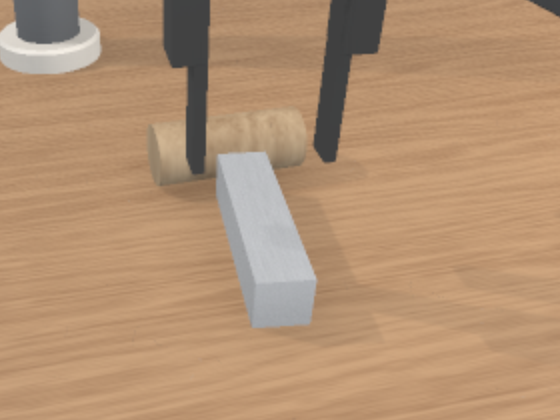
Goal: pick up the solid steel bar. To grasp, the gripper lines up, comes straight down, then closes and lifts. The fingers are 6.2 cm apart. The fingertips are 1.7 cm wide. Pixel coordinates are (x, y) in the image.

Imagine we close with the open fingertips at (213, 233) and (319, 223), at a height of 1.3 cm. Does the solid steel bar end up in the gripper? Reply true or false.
true
